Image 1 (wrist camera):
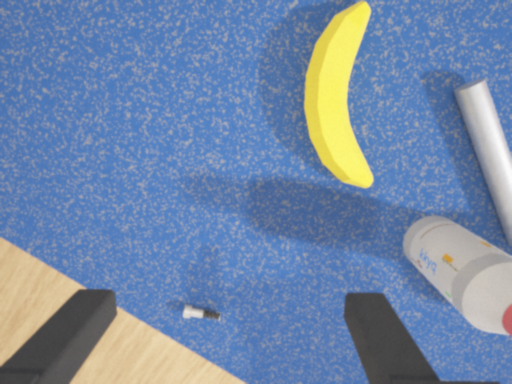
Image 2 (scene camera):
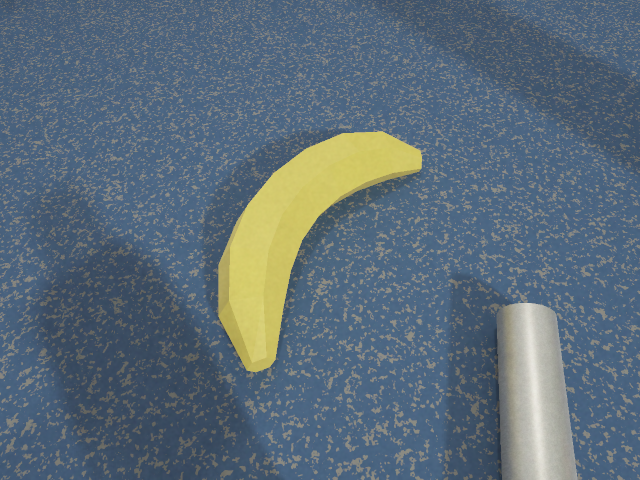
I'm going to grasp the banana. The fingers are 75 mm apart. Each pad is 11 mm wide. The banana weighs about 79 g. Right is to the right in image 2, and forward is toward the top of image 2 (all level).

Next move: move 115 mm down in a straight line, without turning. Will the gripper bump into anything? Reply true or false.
false
